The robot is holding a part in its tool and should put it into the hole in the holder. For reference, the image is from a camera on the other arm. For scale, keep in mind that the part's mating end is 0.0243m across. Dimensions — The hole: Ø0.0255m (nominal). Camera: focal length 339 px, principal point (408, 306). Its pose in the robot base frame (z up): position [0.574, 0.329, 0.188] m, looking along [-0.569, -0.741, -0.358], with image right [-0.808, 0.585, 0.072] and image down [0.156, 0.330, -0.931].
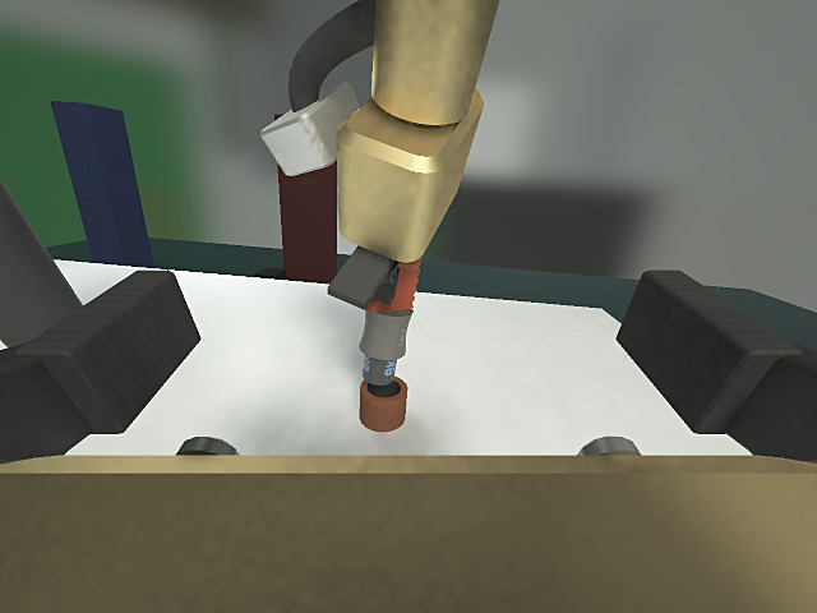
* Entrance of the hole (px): (384, 387)
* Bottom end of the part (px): (377, 376)
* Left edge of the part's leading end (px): (362, 375)
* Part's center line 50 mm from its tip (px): (387, 316)
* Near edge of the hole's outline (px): (383, 397)
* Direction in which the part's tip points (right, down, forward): [-0.17, 0.93, 0.34]
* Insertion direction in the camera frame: [-0.07, 0.93, 0.36]
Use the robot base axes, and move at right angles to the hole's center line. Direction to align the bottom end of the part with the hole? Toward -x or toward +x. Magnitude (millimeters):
-x, 6 mm
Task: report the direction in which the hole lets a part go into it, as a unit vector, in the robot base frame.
[0.00, 0.00, -1.00]
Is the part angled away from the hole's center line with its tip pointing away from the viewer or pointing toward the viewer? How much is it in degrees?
Toward, 1°
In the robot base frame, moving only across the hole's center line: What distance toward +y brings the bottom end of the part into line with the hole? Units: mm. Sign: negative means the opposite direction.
1
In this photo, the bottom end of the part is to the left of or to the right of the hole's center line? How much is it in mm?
Left, 5 mm
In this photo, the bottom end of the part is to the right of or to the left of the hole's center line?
Left
